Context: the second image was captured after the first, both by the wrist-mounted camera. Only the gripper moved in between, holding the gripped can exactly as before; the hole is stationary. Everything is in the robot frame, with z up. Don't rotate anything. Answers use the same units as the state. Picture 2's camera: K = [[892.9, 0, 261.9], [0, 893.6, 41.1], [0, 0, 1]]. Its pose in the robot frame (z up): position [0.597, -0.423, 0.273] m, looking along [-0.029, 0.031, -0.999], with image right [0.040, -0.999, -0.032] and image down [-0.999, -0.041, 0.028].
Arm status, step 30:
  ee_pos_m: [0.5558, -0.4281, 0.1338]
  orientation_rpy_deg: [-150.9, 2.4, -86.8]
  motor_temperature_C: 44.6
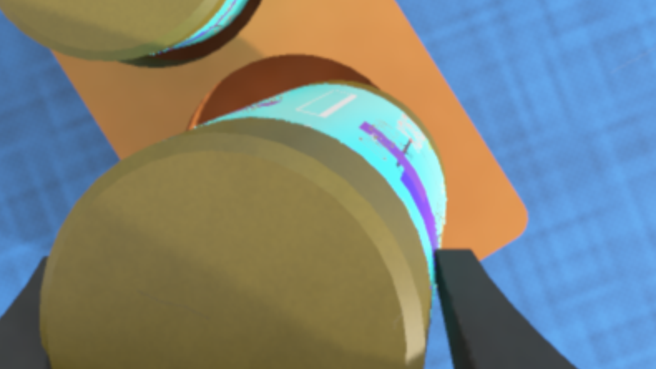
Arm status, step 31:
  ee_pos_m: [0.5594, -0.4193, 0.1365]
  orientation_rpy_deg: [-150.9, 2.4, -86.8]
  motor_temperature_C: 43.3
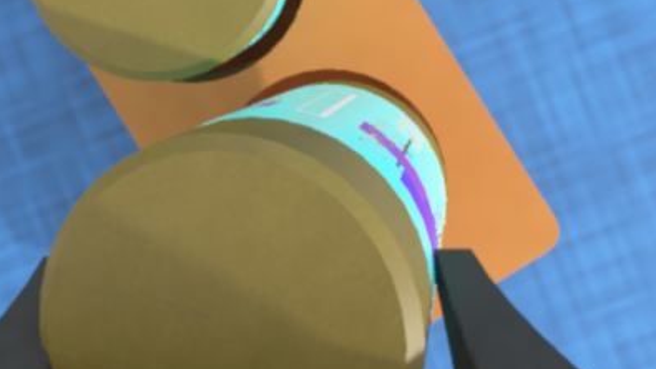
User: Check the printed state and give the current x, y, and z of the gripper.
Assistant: [0.5594, -0.4193, 0.1365]

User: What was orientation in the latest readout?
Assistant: [-150.9, 2.4, -86.8]

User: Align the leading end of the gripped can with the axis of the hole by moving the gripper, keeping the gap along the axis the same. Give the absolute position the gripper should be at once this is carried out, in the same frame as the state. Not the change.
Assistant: [0.5562, -0.4178, 0.1365]

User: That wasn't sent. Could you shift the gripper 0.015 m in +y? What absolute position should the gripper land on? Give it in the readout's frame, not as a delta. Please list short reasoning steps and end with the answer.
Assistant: Now at [0.5594, -0.4193, 0.1365]
Move by [0.0000, 0.0150, 0.0000]
x: 0.5594 + 0.0000 = 0.5594
y: -0.4193 + 0.0150 = -0.4043
z: 0.1365 + 0.0000 = 0.1365
=> [0.5594, -0.4043, 0.1365]
